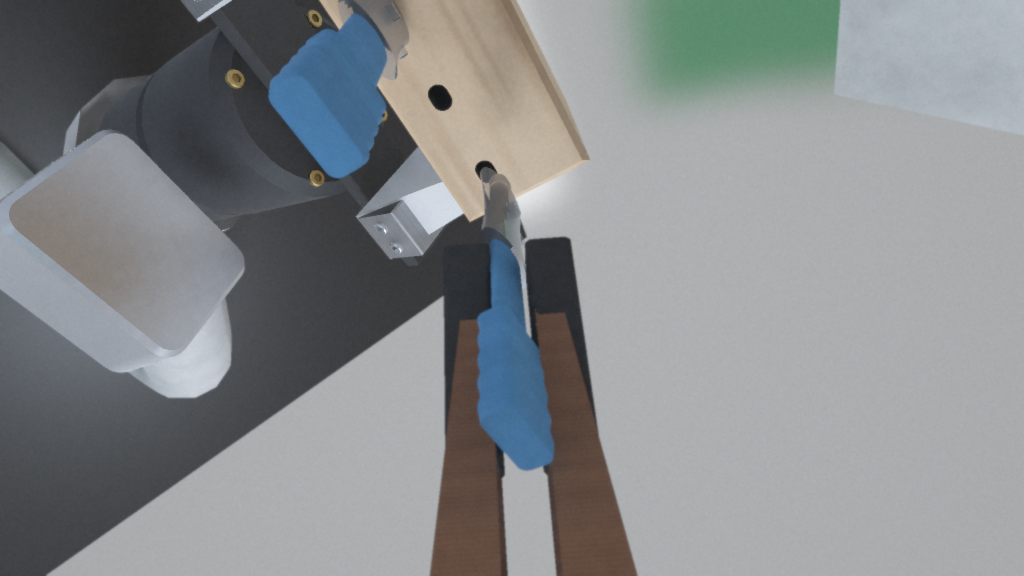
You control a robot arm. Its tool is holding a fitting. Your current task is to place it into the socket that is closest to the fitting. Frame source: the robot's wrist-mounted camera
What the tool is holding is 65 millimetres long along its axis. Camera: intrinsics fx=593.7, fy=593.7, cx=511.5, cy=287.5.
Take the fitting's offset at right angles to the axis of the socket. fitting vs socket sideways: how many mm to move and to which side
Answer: 2.7 mm, left

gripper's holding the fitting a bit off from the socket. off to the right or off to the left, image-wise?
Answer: to the right

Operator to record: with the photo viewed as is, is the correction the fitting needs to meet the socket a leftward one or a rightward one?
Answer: Leftward

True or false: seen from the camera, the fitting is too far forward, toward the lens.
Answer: True

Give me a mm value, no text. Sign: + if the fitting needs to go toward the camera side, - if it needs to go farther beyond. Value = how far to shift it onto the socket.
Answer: -1.8

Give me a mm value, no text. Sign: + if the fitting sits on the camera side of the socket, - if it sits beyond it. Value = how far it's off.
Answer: 1.8

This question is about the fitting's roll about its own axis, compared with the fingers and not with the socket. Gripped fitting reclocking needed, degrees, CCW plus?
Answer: -25.1°
